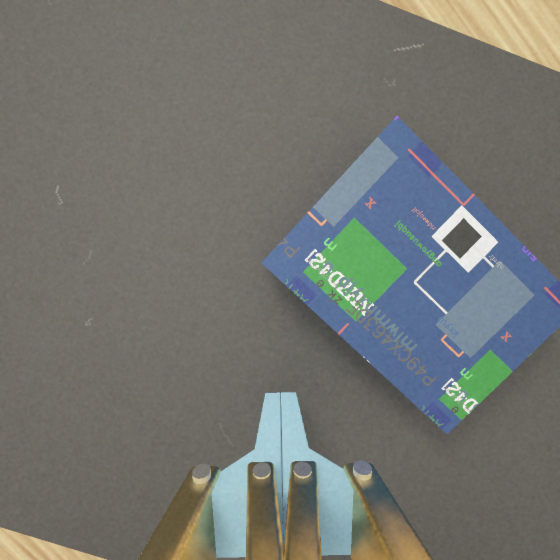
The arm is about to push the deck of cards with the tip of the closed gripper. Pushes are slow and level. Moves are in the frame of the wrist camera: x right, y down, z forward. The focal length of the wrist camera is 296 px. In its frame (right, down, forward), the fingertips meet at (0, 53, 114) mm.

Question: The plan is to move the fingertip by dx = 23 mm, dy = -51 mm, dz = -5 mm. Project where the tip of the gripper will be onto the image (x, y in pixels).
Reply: (344, 285)

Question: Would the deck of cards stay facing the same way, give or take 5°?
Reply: No.

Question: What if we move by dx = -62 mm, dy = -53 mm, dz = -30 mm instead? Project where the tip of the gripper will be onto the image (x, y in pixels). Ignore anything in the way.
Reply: (66, 277)
